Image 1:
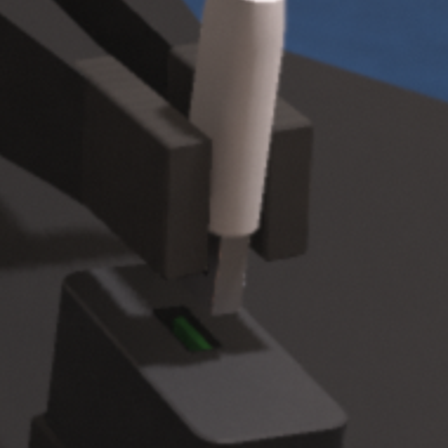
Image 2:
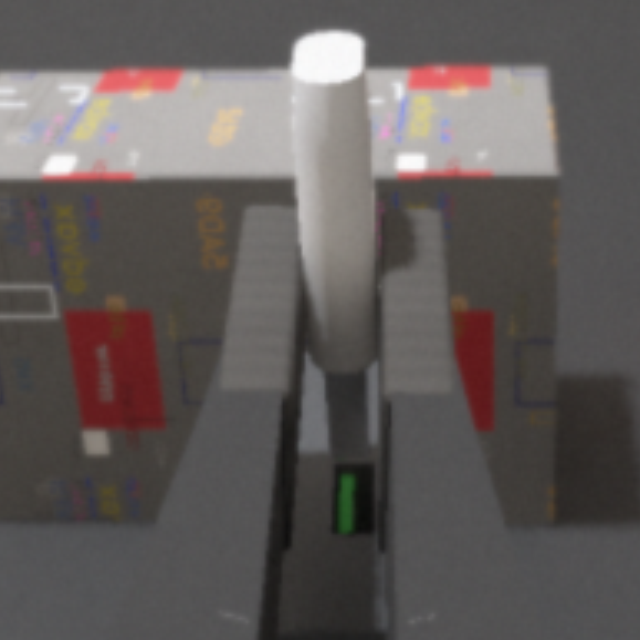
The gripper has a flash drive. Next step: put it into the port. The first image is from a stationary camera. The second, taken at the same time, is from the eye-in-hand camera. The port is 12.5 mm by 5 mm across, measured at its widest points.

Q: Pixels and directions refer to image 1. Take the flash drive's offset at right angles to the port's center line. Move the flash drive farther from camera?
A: Yes
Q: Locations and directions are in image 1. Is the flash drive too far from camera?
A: No
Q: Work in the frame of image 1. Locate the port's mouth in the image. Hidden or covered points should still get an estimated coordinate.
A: [187, 328]
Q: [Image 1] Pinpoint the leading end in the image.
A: [206, 295]
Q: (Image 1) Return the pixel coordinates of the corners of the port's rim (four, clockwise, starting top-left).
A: [152, 310], [185, 306], [223, 347], [190, 351]
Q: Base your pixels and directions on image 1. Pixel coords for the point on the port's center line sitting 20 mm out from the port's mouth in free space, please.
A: [205, 196]
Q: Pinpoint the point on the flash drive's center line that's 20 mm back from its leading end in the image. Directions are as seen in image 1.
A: [224, 161]
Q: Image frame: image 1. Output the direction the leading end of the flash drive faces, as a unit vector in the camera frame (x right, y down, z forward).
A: [-0.15, 0.96, 0.25]
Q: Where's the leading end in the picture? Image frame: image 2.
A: [350, 426]
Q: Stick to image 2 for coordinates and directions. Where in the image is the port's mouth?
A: [353, 497]
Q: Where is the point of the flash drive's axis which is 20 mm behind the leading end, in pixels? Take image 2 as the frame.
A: [341, 277]
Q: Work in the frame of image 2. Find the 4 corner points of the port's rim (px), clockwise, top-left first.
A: [333, 463], [375, 462], [375, 533], [330, 535]
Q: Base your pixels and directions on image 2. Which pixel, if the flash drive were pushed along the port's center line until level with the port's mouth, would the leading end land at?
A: [353, 474]
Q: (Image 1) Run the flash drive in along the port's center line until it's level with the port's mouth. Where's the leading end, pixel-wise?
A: [200, 341]
